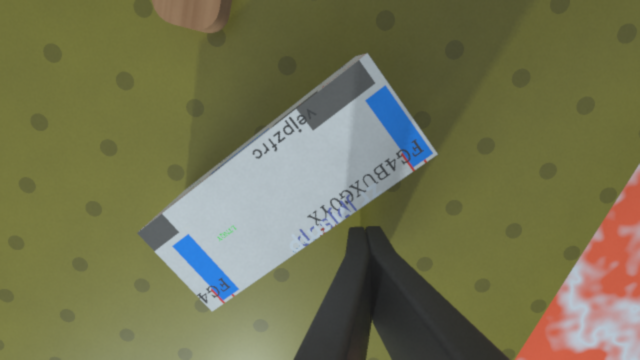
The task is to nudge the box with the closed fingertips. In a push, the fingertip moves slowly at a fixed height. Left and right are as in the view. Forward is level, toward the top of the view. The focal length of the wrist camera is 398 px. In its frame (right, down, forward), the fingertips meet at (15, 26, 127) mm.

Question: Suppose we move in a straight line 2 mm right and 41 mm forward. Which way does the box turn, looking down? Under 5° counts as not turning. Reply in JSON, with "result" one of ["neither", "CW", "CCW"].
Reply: {"result": "CCW"}
